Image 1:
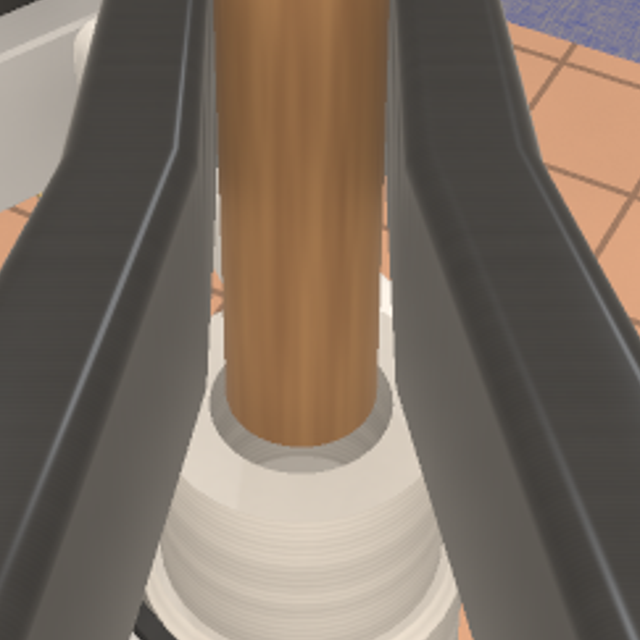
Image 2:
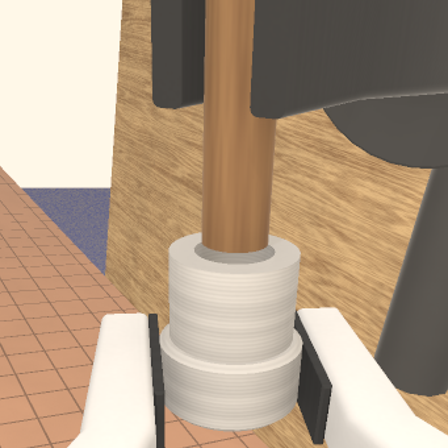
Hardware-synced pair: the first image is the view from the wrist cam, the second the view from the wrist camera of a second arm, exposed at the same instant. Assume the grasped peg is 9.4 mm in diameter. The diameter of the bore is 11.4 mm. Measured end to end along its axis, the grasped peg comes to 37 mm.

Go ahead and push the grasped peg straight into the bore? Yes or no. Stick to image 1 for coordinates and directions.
Yes. It's lined up and straight, so push it straight in.
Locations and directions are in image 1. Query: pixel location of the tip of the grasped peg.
(301, 387)
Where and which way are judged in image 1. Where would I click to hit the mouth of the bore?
(301, 401)
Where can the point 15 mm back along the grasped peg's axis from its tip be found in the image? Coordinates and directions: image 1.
(301, 210)
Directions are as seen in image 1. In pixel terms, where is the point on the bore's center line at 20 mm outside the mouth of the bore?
(301, 161)
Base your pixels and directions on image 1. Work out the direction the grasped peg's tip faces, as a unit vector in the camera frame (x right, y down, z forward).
[0.00, 0.81, 0.59]
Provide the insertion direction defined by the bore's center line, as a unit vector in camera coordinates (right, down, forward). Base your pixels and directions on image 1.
[0.00, 0.81, 0.59]
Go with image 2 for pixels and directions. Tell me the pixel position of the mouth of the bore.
(234, 250)
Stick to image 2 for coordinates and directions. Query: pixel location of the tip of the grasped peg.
(234, 242)
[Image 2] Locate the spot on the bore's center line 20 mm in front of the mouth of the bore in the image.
(240, 98)
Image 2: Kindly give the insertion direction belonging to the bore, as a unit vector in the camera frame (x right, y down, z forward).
[-0.01, 0.89, 0.46]
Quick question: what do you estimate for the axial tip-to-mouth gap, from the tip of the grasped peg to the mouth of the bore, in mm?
1.2 mm
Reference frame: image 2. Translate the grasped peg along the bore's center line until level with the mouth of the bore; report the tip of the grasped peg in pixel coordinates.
(234, 250)
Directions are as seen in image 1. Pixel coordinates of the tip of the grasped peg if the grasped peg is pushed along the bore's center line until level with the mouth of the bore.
(301, 401)
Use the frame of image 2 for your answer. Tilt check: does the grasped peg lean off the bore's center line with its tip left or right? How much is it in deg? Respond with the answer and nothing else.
0°
